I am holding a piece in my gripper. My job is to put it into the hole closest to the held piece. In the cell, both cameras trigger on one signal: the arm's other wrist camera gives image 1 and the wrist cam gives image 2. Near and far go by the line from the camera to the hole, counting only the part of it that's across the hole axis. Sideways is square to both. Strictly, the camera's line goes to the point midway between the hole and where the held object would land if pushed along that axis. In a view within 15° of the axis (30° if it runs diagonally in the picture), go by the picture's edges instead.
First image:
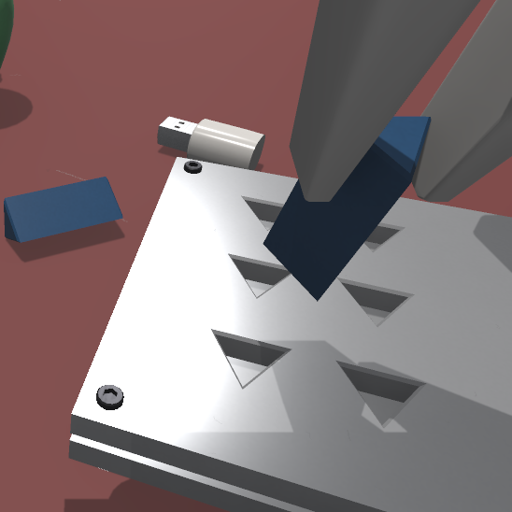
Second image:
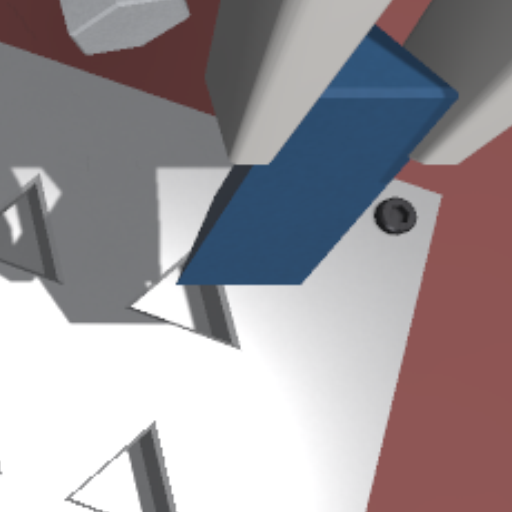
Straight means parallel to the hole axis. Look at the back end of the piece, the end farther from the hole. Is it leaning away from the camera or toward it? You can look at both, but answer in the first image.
Toward it
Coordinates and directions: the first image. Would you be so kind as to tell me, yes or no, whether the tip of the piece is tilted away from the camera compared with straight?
Yes
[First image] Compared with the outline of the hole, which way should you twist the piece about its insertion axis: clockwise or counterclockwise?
Twist it clockwise.
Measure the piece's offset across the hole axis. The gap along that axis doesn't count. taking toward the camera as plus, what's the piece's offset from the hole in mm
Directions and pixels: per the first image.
-2.6 mm
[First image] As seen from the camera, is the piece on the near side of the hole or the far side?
far
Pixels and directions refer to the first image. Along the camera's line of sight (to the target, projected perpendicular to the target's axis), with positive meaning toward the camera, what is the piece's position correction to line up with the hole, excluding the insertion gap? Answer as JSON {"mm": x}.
{"mm": 2.6}
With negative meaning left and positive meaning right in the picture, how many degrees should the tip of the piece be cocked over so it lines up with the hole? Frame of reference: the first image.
8°
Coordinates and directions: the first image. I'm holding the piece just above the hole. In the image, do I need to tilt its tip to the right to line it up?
Yes
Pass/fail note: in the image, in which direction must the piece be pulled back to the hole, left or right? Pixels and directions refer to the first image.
Left
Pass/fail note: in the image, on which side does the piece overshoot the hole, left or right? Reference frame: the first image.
Right
